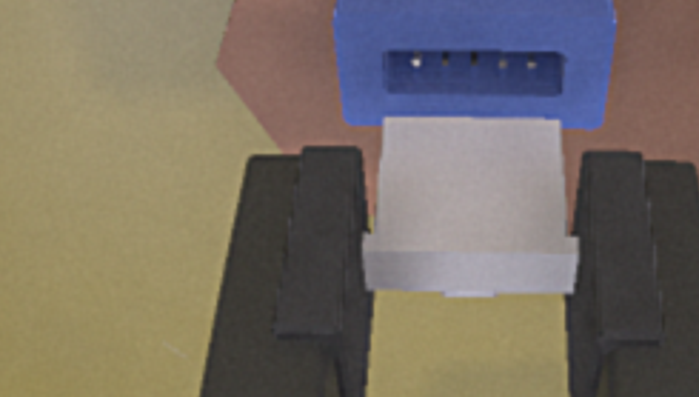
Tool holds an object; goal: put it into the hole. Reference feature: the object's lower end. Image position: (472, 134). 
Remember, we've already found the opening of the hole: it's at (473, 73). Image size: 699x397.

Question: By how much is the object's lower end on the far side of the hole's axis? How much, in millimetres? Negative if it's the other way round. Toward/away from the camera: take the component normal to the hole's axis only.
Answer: +4.6
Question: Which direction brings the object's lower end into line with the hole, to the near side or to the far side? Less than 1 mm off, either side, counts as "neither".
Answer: near side
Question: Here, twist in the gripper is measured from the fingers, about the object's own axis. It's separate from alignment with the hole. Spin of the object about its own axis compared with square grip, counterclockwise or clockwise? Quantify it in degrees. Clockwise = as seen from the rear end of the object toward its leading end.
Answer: 0°
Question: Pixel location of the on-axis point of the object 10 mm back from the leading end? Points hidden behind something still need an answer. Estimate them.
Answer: (470, 207)
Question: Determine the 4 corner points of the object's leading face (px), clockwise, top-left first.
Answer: (383, 114), (560, 117), (556, 155), (386, 152)
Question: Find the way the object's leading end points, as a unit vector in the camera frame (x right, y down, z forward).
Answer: [0.03, -0.80, 0.59]
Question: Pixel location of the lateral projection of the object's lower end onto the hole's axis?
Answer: (473, 102)
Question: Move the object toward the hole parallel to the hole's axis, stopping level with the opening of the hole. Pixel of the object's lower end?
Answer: (472, 105)
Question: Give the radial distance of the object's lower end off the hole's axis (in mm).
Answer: 4.6
